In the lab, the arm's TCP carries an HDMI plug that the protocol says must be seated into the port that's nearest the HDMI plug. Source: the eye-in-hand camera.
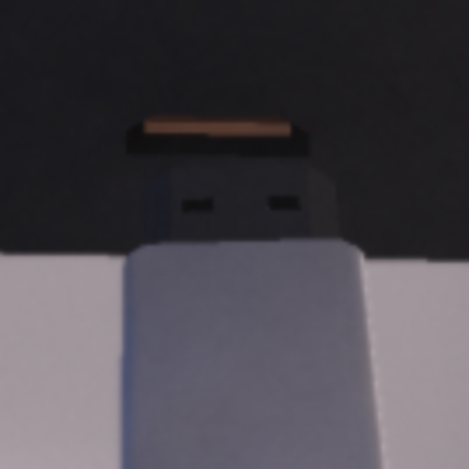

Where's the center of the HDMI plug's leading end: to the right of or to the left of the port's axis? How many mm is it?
1.7 mm right

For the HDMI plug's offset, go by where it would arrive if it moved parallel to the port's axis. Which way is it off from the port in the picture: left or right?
Right

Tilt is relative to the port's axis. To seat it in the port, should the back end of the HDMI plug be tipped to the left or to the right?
left

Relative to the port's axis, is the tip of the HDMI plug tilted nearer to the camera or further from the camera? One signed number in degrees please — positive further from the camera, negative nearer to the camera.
10

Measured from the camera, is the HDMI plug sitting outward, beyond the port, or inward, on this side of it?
Inward

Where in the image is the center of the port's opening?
(217, 136)

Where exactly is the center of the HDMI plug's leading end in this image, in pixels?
(238, 186)

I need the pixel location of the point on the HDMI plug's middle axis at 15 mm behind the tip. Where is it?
(246, 341)

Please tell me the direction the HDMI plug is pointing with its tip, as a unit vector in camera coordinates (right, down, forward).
[-0.04, -0.49, 0.87]

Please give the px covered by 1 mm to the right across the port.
13.0

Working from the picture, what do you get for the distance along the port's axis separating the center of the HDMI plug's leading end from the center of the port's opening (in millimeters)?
7.5

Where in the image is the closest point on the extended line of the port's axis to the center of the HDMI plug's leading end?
(214, 217)

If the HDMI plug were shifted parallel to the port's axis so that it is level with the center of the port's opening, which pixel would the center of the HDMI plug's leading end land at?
(241, 105)
